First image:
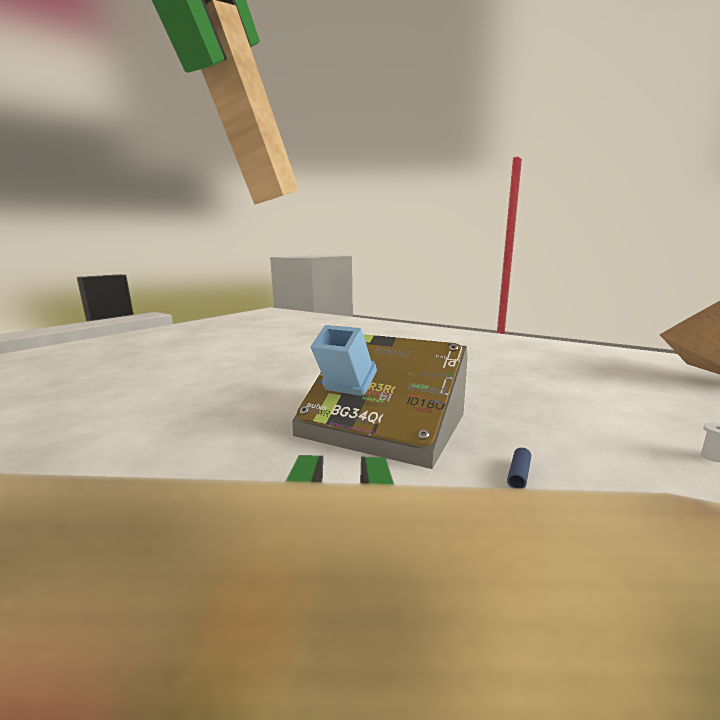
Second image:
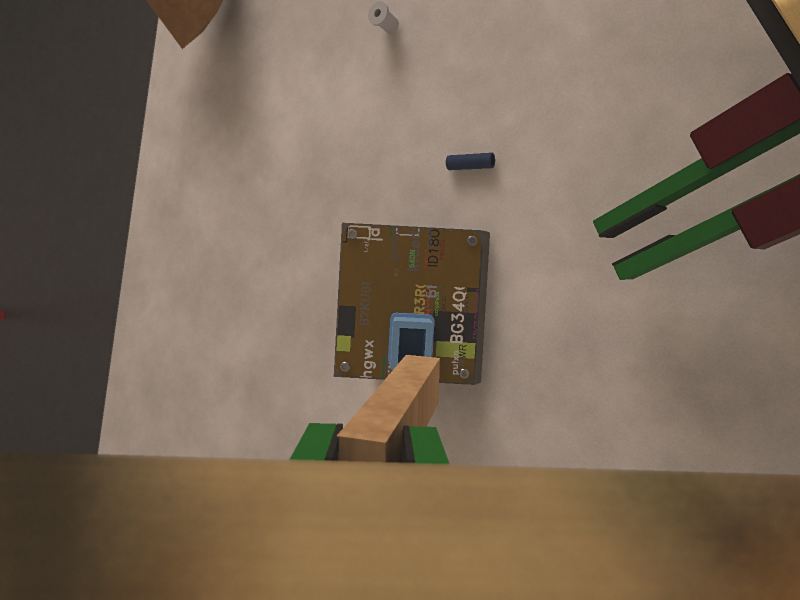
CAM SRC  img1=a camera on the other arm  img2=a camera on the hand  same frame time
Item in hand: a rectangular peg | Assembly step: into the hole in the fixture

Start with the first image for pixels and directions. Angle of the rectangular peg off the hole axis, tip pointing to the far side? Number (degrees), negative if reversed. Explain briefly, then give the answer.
If it were straight, the rectangular peg would be seen about 73° from end-on
It's seen about 91° from end-on
Its rear end leans 91 - 73 = 18° to the far side, so its tip points to the near side
=> -18
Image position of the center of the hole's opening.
(335, 337)
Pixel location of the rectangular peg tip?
(276, 197)
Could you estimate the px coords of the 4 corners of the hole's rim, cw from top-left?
(327, 328), (353, 331), (344, 346), (317, 343)
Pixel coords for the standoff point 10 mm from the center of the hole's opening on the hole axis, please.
(330, 324)
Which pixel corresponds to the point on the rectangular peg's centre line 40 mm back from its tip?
(237, 91)
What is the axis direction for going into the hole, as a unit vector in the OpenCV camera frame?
[0.23, 0.70, 0.68]
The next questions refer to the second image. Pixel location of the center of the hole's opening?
(411, 346)
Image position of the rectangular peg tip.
(422, 379)
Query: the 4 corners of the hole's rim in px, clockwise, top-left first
(399, 327), (425, 329), (423, 364), (397, 363)
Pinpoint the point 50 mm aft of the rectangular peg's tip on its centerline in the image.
(379, 444)
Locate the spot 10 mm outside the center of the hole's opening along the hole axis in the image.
(412, 348)
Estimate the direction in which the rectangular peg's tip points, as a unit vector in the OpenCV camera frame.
[0.26, -0.20, 0.94]
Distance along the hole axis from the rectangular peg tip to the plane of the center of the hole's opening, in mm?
83.6 mm
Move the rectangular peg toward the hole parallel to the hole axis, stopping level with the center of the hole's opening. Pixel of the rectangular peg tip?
(417, 350)
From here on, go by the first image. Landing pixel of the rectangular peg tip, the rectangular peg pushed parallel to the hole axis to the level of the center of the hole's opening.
(330, 340)
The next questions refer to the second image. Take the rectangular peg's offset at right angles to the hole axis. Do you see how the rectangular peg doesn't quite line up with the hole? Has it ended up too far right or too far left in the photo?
It's ended up too far right.
